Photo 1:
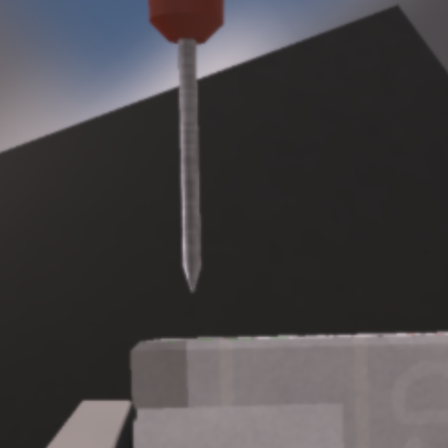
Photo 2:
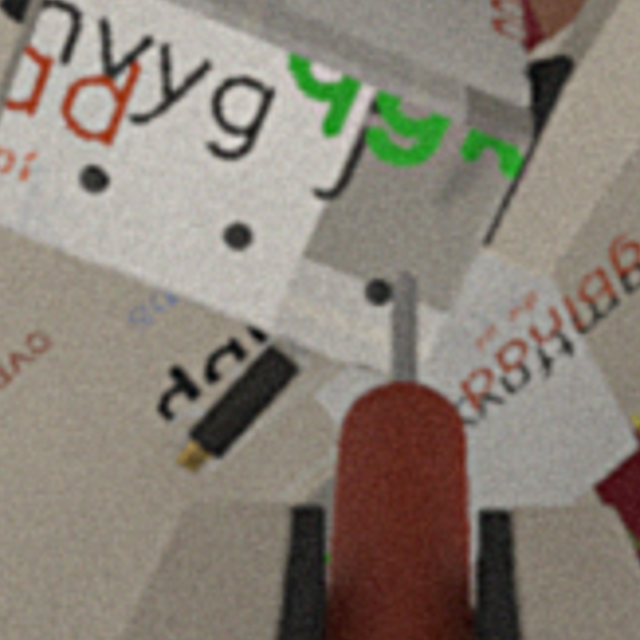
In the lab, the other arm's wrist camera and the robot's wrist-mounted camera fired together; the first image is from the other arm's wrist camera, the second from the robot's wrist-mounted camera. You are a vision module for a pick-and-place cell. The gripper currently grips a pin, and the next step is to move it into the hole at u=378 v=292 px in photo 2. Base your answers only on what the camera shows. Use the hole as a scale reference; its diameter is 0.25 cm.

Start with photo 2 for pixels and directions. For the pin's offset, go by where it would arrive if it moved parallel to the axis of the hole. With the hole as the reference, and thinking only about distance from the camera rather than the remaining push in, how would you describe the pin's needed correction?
Further from the camera

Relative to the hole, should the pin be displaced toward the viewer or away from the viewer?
Away from the viewer

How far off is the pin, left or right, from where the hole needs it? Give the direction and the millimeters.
2 mm right

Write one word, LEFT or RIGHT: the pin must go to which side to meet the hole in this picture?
LEFT

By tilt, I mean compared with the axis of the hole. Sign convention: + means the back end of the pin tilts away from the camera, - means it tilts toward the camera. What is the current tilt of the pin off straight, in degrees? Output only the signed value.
-3

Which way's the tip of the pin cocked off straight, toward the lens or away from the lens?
Away

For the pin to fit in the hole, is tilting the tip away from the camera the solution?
No
